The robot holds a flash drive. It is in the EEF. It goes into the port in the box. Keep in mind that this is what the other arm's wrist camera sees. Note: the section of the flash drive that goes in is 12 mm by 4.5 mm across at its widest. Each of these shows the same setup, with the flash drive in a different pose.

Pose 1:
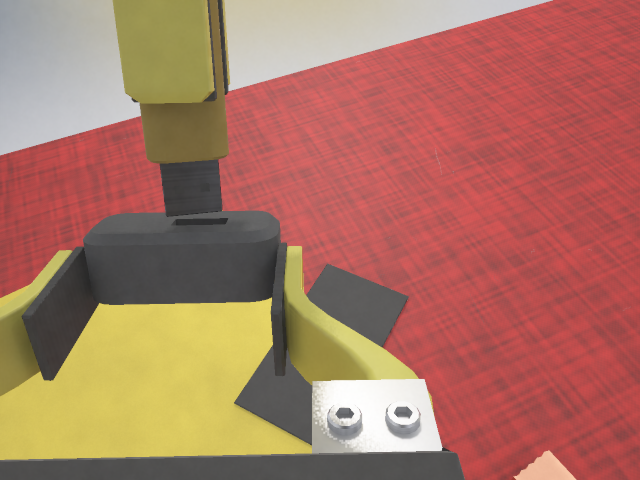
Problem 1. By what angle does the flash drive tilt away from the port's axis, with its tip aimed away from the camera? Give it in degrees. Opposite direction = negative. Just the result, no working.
1
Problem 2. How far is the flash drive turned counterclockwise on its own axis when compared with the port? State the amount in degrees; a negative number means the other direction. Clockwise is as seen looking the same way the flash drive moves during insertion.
16
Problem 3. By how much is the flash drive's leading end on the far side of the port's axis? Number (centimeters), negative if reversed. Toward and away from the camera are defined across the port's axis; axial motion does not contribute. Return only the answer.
-0.5

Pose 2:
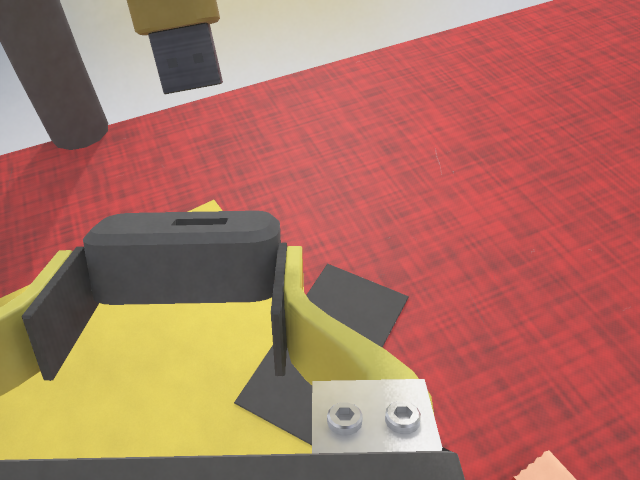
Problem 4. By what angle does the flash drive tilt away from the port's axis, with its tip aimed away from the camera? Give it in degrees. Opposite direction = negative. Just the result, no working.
-2
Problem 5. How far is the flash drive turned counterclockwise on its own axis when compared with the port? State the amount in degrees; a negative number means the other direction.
3
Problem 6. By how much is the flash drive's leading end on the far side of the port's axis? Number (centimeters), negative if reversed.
-0.2
